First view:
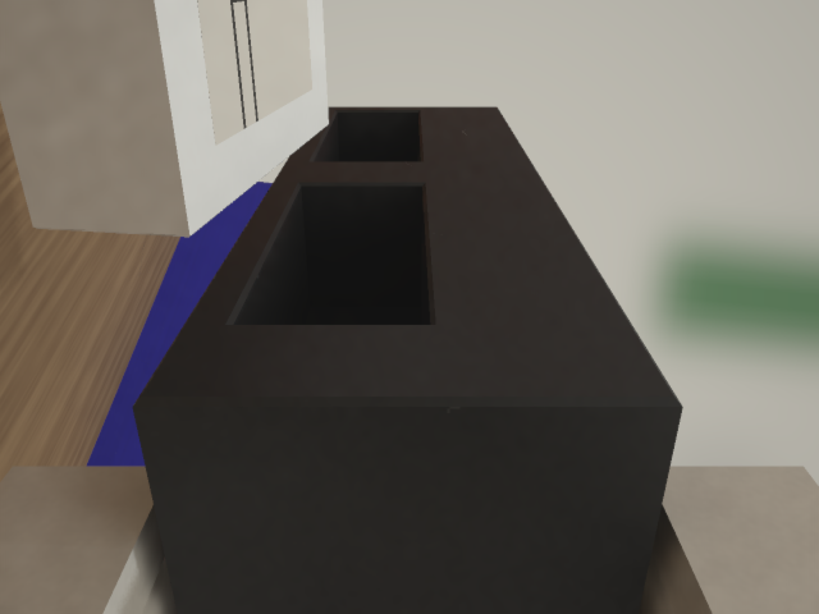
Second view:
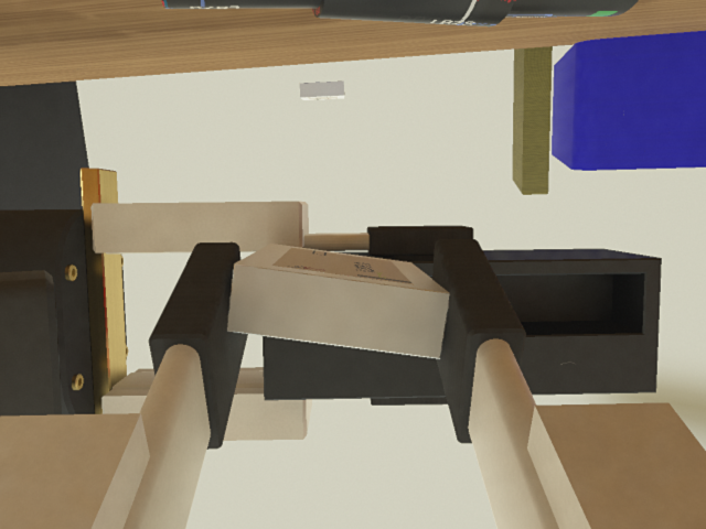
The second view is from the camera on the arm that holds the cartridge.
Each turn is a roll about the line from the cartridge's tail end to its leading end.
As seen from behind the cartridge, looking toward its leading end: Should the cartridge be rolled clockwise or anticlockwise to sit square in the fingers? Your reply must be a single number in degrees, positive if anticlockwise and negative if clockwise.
9
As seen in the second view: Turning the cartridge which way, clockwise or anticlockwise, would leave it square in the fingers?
anticlockwise
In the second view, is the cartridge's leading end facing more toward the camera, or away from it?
away
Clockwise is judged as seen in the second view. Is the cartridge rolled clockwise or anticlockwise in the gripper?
clockwise
